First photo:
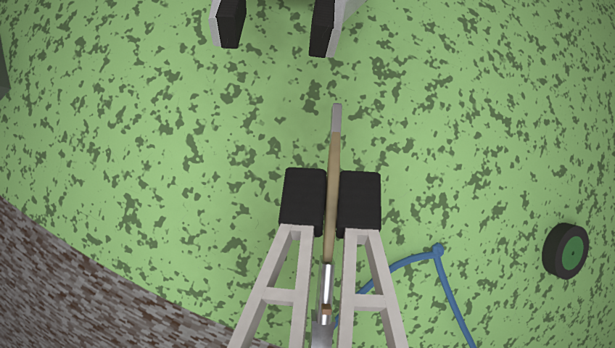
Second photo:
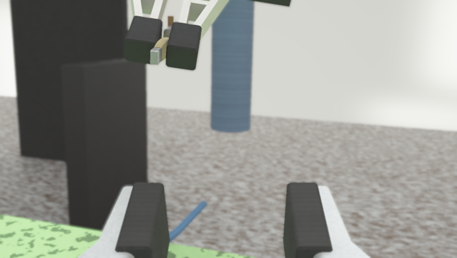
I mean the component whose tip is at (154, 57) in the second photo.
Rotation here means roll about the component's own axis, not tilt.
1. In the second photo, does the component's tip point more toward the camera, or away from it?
Toward
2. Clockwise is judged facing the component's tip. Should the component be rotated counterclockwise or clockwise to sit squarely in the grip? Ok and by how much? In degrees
Clockwise, 6°
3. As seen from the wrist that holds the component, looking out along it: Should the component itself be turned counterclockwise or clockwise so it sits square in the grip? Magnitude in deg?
Counterclockwise, 6°
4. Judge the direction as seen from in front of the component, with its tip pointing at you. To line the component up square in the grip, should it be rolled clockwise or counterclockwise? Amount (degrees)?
Clockwise, 6°
